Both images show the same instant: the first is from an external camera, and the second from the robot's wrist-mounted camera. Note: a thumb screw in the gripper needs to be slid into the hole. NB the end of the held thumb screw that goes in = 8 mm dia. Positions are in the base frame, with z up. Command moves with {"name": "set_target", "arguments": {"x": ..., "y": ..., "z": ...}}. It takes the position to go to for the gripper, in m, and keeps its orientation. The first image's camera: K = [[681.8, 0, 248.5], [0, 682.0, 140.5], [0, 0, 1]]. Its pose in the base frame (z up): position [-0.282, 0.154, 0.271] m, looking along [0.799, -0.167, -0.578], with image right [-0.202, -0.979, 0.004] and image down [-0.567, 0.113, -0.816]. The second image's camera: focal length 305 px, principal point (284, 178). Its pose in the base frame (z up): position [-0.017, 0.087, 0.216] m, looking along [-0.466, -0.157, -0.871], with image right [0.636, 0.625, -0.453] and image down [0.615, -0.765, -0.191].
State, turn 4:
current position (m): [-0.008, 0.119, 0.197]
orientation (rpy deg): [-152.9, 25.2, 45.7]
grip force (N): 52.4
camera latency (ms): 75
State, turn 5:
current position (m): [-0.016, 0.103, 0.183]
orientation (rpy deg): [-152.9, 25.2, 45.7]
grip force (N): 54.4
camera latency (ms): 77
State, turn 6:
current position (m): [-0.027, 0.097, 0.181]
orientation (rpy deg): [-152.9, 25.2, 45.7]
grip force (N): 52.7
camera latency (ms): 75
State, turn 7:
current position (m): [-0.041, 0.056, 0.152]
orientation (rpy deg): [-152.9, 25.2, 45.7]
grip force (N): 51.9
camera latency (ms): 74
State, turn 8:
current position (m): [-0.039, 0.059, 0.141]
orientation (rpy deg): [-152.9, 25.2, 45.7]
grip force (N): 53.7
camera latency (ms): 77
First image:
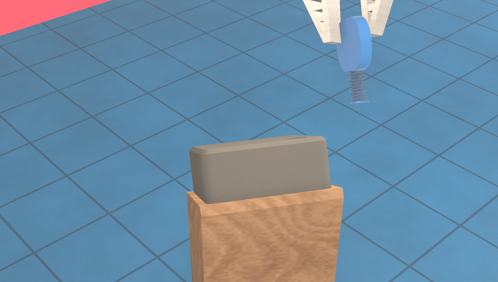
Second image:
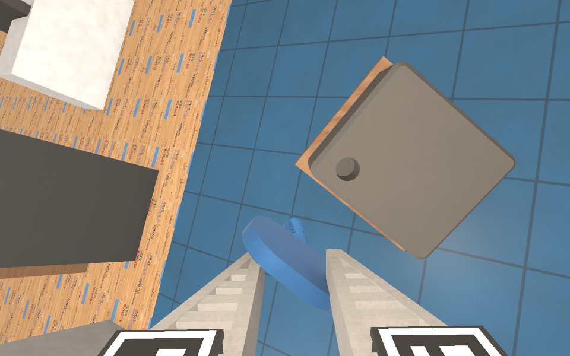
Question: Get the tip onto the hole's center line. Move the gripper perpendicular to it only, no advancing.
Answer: {"name": "set_target", "arguments": {"x": -0.036, "y": 0.086, "z": 0.139}}
